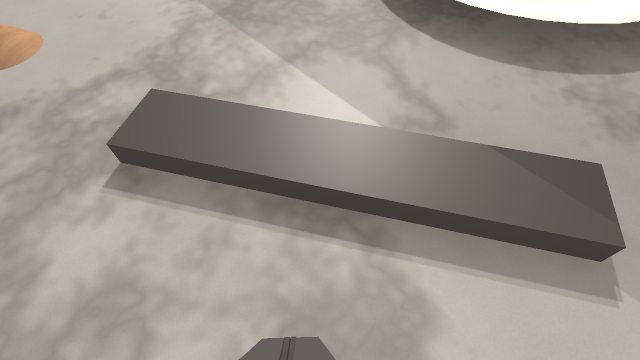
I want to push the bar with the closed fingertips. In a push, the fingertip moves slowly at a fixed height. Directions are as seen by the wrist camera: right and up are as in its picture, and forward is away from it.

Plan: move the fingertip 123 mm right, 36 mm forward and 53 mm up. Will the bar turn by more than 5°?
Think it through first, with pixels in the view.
The push goes from (291, 353) to (590, 182).
In the view, it goes mostly right.
The center of mass is at (344, 163).
The push's line passes below the center of mass.
Pushing right, below the center of mass, turns it counterclockwise.
Answer: Yes
